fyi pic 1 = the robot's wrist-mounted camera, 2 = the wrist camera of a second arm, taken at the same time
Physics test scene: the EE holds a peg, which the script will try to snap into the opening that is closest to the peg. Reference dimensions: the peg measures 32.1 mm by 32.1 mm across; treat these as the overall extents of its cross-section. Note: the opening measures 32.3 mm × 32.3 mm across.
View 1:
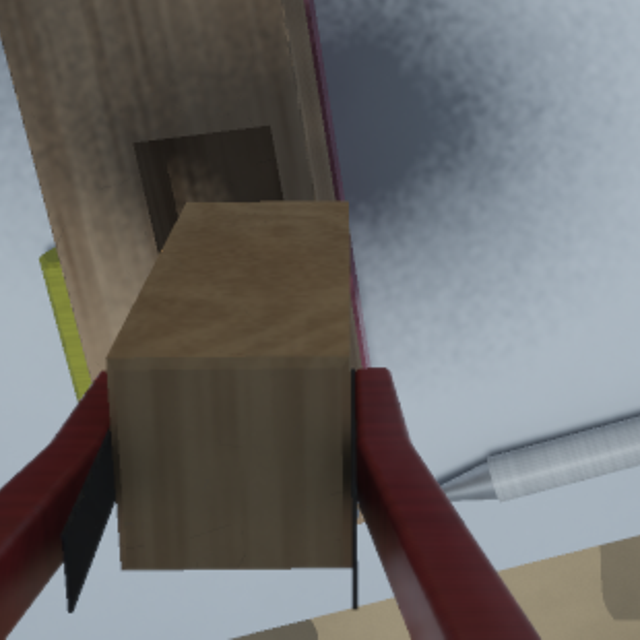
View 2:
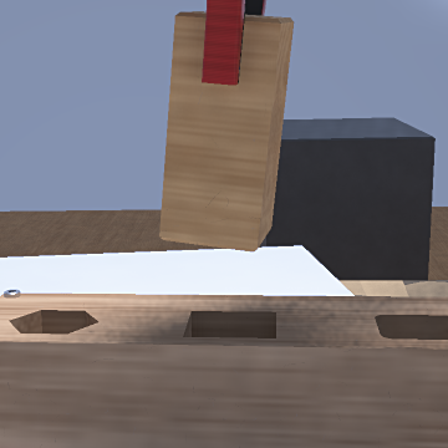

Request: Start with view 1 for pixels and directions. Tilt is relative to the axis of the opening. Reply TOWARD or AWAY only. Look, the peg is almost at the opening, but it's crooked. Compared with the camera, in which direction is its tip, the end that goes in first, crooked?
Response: AWAY
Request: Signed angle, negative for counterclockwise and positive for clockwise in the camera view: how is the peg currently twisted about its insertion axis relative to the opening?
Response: 8°
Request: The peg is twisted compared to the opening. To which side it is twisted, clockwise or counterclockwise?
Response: Clockwise
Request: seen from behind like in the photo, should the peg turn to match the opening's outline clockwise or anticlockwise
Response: anticlockwise
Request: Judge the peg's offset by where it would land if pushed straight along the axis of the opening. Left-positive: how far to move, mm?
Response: 17 mm
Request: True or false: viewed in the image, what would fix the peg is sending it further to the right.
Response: False
